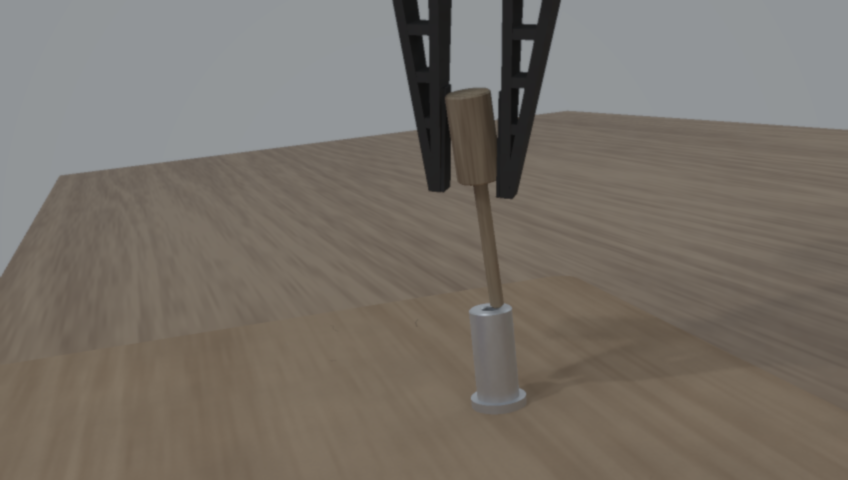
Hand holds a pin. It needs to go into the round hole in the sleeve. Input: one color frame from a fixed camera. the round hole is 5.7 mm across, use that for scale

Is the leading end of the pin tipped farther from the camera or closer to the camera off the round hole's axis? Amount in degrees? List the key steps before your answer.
If it were straight, the pin would be seen about 75° from end-on
It's seen about 67° from end-on
Its back end leans 75 - 67 = 8° closer to the camera, so its leading end points farther from the camera
=> Farther, 8°

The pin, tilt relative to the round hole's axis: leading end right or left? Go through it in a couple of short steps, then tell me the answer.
Leading end at x=497, y=306
50 mm back along its center line: x=475, y=152
If it were straight, that would be at x=482, y=147
The difference has a component of 7.3 px left
At about 3.35 px/mm, that's 7.3 / 3.35 = 2.2 mm
Its back end leans asin(2.2 / 50) = 3° that way, so its leading end points right
=> Right
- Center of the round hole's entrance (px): x=490, y=308
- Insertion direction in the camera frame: [0.10, 0.98, 0.18]
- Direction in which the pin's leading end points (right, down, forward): [0.15, 0.94, 0.31]
